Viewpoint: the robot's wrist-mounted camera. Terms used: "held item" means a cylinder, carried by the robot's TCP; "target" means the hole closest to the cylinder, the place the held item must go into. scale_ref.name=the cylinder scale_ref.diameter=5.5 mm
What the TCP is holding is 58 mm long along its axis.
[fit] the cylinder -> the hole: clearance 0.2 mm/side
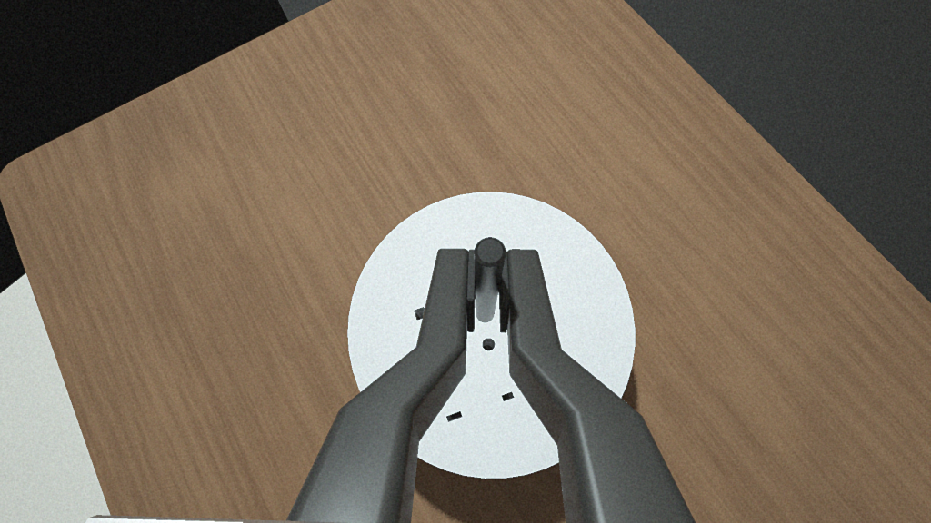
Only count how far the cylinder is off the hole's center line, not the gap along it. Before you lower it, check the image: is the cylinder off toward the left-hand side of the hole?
Yes
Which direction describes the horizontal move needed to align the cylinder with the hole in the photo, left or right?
Right
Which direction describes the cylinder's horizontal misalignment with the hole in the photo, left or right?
Left
